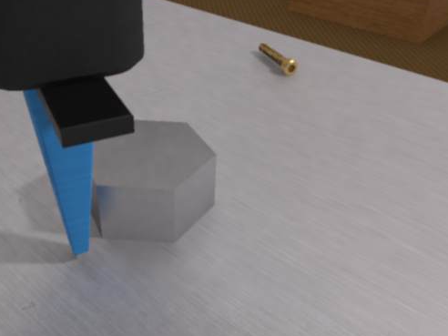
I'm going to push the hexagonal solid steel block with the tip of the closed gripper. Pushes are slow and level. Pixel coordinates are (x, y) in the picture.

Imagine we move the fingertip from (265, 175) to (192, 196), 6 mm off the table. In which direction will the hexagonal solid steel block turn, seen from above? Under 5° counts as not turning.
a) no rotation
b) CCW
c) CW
c

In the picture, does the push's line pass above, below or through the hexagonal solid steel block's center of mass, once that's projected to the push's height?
Below it

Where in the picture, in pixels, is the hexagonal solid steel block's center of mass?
(147, 176)

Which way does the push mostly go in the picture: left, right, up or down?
left
